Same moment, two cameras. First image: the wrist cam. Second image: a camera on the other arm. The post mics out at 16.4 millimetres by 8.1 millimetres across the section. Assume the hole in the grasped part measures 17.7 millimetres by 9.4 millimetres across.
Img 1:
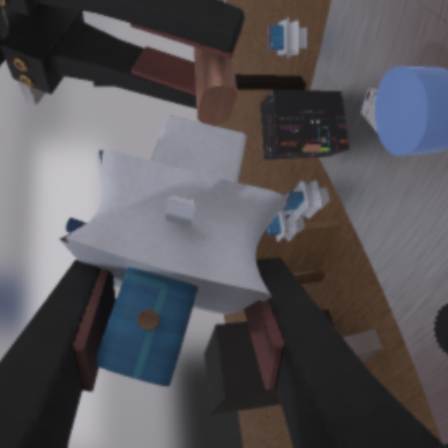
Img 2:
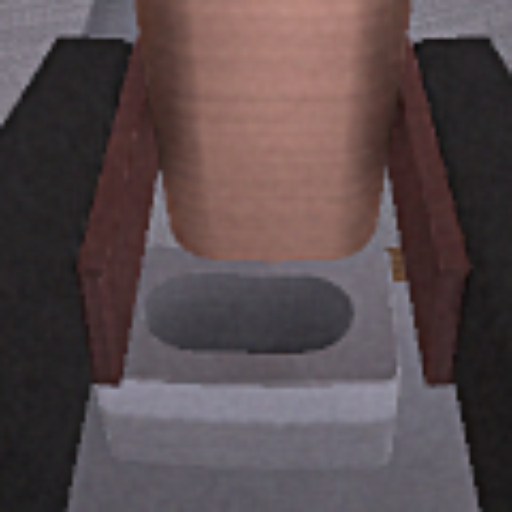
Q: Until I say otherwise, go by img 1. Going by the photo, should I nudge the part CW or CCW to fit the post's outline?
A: Nudge it 2° CW.
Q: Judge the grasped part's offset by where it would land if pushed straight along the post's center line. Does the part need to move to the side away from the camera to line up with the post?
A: No
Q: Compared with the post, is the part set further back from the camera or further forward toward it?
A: Further back
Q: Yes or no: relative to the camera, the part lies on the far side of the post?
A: Yes
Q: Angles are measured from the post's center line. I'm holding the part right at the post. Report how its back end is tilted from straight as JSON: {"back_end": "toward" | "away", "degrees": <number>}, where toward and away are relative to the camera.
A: {"back_end": "toward", "degrees": 4}
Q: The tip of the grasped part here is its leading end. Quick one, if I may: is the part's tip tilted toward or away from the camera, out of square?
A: Away
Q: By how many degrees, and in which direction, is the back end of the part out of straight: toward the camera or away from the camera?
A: 4°, toward the camera
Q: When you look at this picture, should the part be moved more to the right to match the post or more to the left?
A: right
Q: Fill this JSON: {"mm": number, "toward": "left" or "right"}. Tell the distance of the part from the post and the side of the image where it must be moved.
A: {"mm": 4.4, "toward": "right"}
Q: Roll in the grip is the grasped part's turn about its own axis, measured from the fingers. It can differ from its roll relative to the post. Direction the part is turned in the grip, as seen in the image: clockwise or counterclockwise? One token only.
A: clockwise
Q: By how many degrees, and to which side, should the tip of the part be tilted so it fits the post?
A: 15° to the left
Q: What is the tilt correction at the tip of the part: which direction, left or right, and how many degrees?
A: Left, 15°
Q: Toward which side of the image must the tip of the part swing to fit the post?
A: Left
